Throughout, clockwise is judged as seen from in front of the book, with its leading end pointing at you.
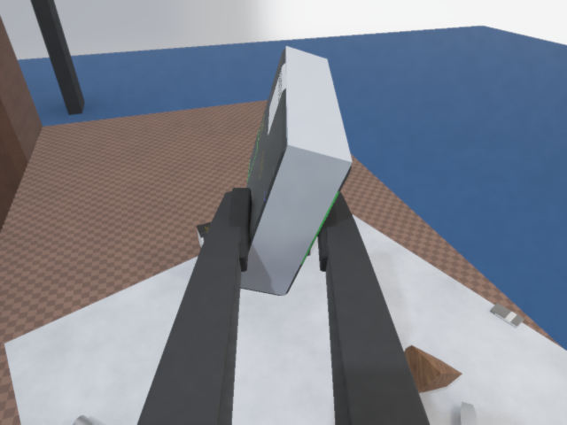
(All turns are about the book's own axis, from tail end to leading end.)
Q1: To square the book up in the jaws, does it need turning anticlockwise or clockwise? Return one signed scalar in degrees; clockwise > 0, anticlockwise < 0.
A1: 17
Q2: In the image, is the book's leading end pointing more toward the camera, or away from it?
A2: away
